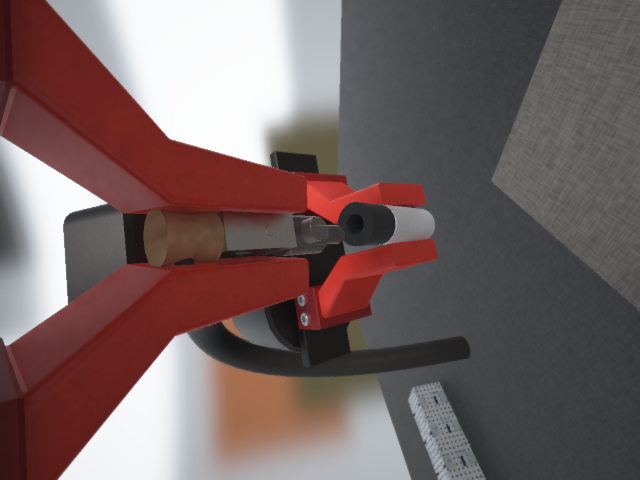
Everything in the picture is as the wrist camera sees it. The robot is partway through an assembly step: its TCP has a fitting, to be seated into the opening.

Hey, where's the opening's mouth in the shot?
(355, 224)
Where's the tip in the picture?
(341, 234)
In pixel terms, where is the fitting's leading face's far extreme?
(336, 234)
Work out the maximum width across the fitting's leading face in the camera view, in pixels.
11 px
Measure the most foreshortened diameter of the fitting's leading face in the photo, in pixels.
8 px
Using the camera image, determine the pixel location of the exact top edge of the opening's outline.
(355, 213)
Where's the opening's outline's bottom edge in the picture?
(354, 234)
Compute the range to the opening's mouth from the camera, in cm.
8.7 cm
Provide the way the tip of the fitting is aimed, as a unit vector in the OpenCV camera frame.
[0.67, -0.03, 0.74]
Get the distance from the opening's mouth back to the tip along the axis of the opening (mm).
3 mm
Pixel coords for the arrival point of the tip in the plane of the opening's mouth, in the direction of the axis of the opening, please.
(347, 234)
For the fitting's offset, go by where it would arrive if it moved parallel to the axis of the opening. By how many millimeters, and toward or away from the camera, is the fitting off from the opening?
3 mm away from the camera.
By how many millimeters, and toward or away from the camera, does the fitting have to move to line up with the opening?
3 mm toward the camera.
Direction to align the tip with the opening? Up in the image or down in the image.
up
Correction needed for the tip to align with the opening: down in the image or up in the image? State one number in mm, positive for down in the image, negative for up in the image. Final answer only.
-3
